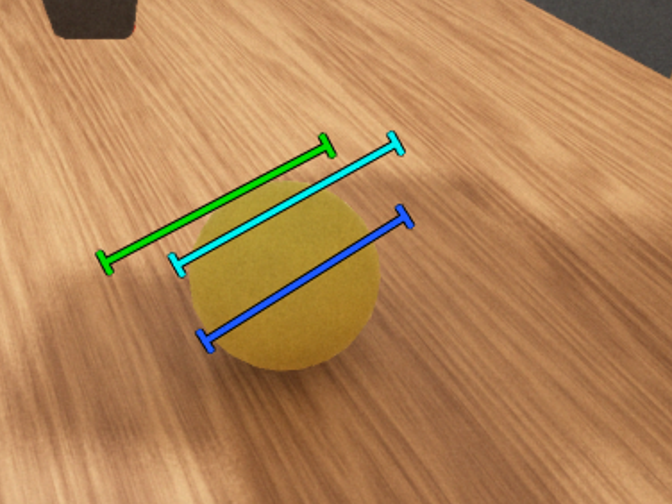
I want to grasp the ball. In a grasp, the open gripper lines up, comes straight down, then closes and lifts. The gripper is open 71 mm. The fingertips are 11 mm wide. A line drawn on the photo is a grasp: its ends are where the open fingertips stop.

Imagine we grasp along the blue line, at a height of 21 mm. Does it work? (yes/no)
yes
